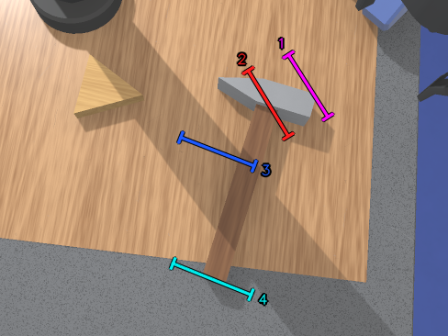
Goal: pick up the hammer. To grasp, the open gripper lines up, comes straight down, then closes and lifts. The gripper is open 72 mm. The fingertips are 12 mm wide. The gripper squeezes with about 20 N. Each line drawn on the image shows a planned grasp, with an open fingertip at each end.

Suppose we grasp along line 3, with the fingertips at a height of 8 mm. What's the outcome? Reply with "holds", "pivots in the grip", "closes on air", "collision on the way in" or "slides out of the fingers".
collision on the way in
